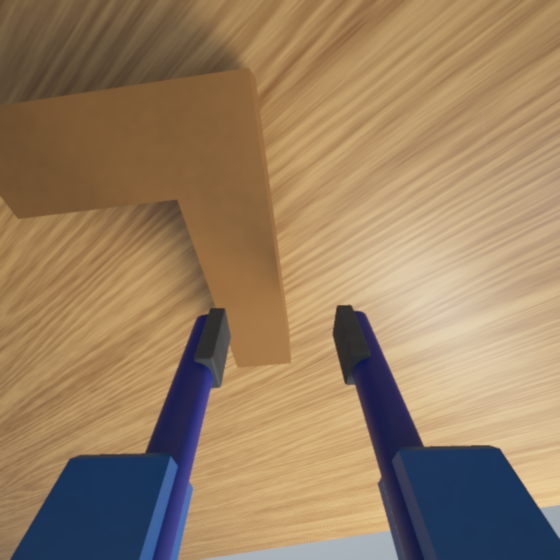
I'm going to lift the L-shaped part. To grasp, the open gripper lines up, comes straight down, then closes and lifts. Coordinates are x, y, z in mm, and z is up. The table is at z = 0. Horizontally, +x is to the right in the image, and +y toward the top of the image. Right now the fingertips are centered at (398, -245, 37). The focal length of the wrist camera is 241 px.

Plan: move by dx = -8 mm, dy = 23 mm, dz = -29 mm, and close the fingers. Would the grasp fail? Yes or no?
Yes

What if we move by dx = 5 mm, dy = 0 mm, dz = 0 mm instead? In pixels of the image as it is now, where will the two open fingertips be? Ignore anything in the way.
(242, 322) and (347, 320)

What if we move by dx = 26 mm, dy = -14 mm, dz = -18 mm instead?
(294, 317) and (378, 315)

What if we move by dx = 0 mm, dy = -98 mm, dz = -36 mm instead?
(252, 382) and (307, 381)
